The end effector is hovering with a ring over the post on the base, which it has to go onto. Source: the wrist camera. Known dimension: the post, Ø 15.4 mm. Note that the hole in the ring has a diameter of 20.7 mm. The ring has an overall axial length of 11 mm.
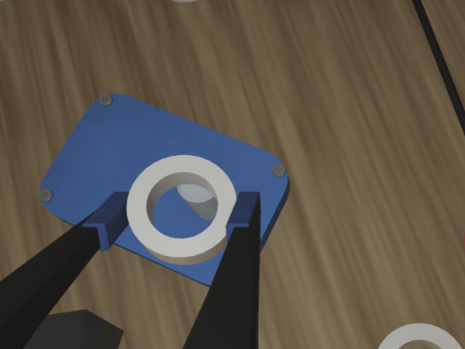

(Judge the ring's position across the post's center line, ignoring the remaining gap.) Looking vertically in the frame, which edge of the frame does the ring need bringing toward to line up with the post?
The top edge

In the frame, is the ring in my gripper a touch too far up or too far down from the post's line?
down

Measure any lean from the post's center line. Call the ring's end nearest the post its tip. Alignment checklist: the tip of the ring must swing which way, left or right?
right

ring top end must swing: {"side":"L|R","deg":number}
{"side":"L","deg":9}

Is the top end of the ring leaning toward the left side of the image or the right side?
Right side
